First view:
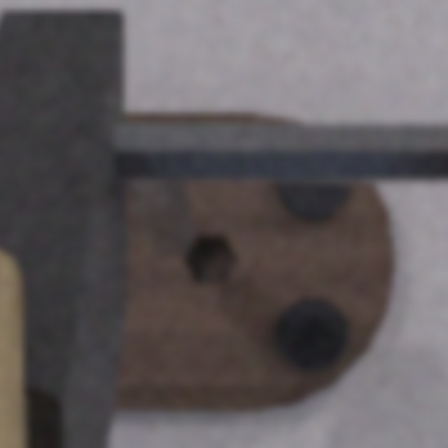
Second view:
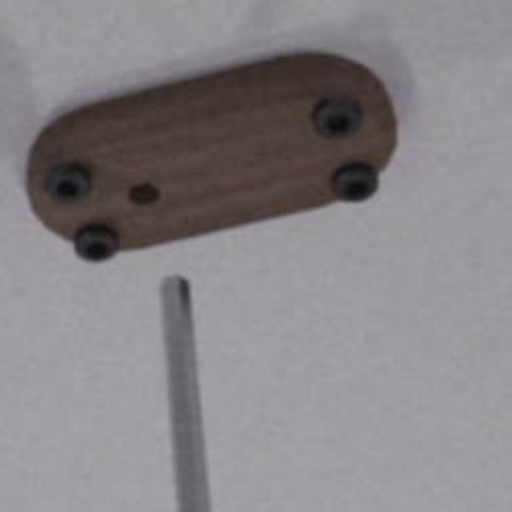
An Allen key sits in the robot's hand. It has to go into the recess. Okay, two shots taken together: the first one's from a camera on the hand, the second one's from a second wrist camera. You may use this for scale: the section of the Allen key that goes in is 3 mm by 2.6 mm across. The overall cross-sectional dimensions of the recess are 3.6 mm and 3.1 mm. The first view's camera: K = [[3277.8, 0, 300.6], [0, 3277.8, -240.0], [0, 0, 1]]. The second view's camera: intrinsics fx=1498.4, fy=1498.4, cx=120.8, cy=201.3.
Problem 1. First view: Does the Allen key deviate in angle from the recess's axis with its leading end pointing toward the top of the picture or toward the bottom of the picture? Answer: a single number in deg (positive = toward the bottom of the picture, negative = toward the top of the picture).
1
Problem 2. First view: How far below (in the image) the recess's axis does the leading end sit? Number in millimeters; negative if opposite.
-0.7
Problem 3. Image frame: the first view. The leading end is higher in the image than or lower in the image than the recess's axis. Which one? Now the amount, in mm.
Higher, 0.7 mm
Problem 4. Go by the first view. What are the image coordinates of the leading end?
(171, 236)
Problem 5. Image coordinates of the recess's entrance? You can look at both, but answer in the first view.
(210, 259)
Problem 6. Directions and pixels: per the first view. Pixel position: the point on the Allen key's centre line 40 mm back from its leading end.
(151, 166)
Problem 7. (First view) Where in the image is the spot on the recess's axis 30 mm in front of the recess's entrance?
(199, 225)
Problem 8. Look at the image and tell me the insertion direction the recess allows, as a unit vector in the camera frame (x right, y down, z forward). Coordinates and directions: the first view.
[-0.01, 0.21, 0.98]
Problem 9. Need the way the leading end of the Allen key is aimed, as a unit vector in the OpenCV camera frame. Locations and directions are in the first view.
[-0.01, 0.23, 0.97]
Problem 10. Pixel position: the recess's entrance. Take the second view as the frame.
(143, 194)
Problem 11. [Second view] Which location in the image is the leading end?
(174, 283)
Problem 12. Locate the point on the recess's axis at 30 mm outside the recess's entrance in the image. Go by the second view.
(162, 441)
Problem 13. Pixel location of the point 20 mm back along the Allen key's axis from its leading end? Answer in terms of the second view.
(189, 460)
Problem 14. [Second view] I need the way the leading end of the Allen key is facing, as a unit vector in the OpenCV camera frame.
[-0.04, -0.74, 0.67]
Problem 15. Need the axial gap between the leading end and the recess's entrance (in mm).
11.9 mm
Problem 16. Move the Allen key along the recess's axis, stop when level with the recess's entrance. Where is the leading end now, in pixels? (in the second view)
(166, 193)
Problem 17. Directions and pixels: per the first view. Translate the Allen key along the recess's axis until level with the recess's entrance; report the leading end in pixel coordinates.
(176, 249)
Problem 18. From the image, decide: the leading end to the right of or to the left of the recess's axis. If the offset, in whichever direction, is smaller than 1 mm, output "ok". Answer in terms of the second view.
Right
